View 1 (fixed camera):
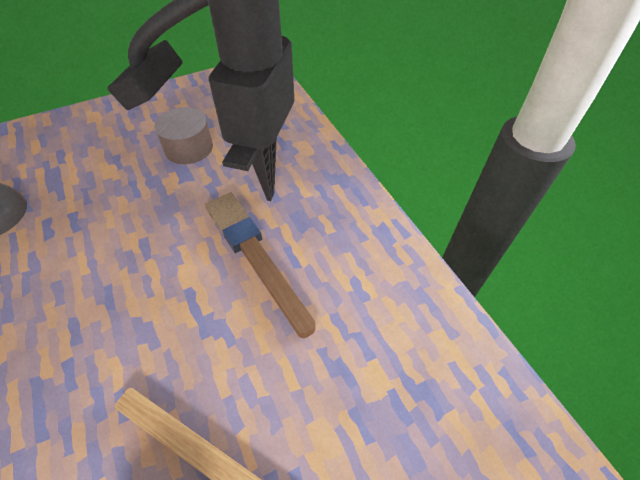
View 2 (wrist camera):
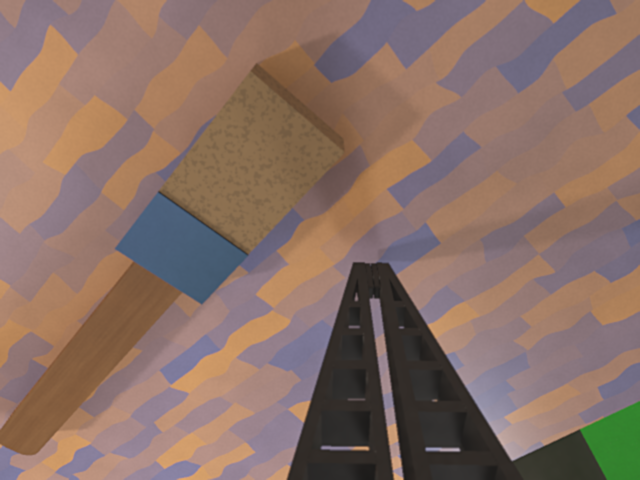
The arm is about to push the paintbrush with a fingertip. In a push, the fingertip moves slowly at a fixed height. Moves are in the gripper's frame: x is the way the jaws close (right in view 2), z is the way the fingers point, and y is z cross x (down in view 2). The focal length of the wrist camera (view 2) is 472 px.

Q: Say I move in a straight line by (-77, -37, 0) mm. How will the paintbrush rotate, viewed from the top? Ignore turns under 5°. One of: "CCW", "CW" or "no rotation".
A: CCW
